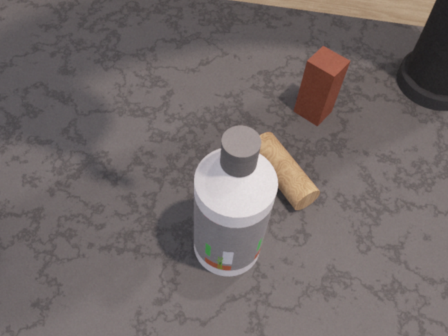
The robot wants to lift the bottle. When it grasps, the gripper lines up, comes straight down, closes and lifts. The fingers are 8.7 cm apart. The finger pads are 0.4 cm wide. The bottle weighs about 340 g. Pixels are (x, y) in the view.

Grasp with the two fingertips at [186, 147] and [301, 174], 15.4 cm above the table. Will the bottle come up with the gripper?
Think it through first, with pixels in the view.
Way in: clear.
The fingers overlap it by 2.2 cm from their tips.
Width at the pads: 2.7 cm
Once gripped, the pads press on it head-on.
Weight: about 340 g
Center of mass: [231, 210], 0.3 cm horizontally from the middle of where it's gripped
The pads can hold that.
Answer: Yes.
